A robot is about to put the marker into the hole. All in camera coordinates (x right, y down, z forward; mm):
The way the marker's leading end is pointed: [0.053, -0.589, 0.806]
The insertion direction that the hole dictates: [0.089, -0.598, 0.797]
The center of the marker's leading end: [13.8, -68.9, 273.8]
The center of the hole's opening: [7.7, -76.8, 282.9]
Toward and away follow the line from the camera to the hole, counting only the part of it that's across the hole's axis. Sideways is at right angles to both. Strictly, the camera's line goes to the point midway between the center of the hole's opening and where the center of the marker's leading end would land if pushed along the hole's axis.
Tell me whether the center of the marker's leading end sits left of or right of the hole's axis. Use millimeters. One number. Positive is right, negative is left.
+7.2

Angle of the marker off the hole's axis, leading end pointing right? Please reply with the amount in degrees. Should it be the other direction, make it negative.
-2

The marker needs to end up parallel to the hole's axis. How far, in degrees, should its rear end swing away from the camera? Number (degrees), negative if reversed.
+1
